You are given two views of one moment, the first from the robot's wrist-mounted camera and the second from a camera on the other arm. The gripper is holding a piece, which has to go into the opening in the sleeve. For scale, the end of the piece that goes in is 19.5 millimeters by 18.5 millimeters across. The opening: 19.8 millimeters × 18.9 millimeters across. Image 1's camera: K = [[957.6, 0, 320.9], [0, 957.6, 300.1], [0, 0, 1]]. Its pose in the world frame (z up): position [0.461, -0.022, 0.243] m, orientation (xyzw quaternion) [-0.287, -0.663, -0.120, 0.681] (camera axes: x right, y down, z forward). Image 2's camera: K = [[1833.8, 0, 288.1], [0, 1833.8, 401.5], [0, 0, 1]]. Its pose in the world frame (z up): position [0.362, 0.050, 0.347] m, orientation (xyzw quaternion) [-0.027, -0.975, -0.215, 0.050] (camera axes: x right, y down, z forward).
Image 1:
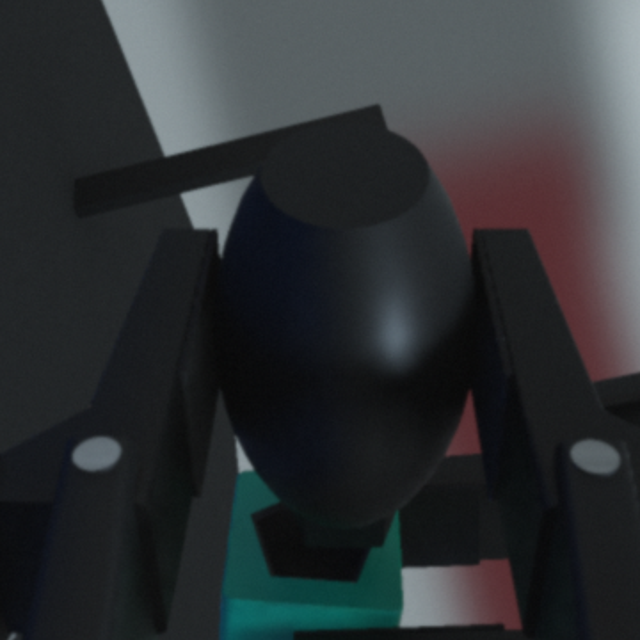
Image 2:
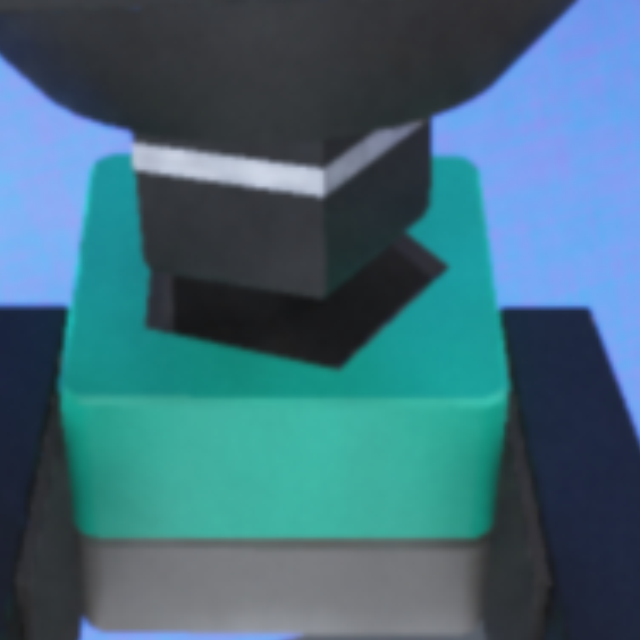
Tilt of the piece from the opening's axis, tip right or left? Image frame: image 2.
Right
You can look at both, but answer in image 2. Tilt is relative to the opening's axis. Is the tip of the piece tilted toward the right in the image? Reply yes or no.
yes
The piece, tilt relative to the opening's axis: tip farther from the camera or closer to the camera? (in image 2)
Closer
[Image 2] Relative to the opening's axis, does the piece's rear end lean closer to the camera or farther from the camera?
Farther
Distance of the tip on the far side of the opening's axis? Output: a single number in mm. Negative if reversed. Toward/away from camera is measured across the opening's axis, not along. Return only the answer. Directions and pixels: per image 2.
-4.1
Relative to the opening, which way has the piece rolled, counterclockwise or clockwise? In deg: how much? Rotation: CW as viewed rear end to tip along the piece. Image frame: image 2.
0°
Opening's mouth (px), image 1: (315, 535)
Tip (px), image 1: (344, 509)
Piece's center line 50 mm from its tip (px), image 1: (344, 241)
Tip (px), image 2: (275, 221)
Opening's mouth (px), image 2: (284, 266)
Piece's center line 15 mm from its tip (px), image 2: (267, 10)
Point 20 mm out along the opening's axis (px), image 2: (285, 14)
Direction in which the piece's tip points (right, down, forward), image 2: [0.03, 0.80, 0.60]
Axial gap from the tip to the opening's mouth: 7.0 mm
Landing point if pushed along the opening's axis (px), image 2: (275, 303)
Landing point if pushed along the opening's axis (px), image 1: (340, 539)
